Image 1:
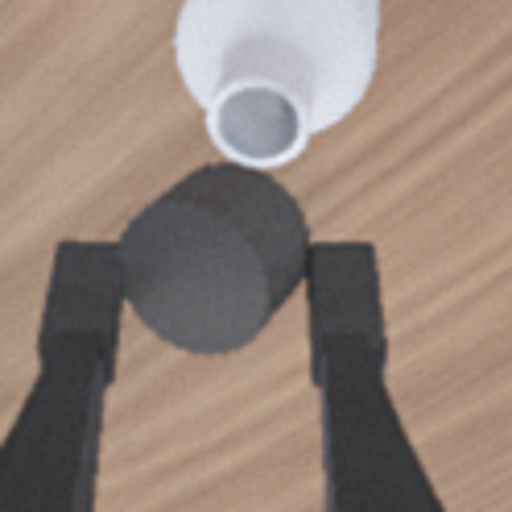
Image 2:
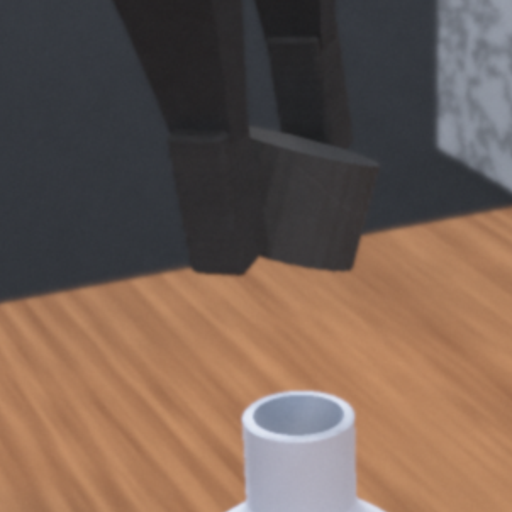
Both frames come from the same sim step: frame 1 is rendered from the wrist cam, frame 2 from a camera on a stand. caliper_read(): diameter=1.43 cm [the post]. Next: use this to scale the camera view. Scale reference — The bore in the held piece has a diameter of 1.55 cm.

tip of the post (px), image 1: (258, 123)
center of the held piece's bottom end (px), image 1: (238, 234)
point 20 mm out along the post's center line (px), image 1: (238, 208)
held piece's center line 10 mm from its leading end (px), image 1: (202, 269)
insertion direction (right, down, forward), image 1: [0.12, -0.40, 0.91]
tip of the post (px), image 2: (298, 414)
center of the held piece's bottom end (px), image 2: (276, 248)
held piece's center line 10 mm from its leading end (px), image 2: (296, 170)
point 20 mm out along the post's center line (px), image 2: (293, 269)
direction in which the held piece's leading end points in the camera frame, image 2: [-0.25, 0.95, 0.20]
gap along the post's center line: 22.6 mm
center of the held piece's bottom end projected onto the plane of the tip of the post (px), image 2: (282, 413)
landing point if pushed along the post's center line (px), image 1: (260, 136)
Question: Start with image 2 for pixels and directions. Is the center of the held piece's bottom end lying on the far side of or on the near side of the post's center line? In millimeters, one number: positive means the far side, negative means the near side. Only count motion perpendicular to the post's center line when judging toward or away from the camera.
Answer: +0.5
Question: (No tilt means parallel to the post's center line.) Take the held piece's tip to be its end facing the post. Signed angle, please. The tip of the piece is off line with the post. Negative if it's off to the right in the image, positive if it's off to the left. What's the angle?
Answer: 16°
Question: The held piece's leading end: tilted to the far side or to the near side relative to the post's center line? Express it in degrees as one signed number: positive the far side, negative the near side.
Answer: -12
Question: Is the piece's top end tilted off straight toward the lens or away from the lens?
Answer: Away from the lens, 12 degrees.
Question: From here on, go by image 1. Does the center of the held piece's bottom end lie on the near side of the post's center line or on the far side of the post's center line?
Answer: far side
